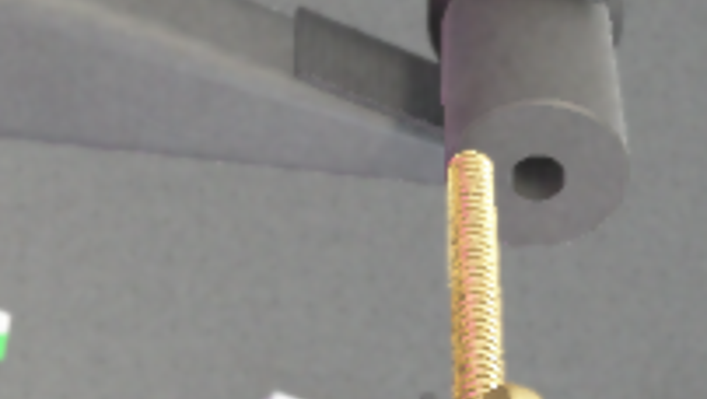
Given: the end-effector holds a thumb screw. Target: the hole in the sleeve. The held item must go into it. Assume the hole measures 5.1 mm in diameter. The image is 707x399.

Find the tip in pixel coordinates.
(470, 167)

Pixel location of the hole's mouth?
(537, 178)

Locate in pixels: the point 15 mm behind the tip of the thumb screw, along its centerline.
(473, 274)

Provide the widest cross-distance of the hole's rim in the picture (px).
56

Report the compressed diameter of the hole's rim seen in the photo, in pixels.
45

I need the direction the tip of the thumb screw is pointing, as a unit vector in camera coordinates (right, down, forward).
[-0.01, -0.63, 0.77]

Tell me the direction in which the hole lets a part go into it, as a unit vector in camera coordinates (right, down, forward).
[-0.01, -0.63, 0.77]

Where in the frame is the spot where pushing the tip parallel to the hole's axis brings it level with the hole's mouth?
(469, 151)

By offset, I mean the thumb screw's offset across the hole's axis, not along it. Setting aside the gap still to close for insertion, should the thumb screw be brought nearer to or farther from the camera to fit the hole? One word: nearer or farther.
farther

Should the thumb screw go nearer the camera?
No
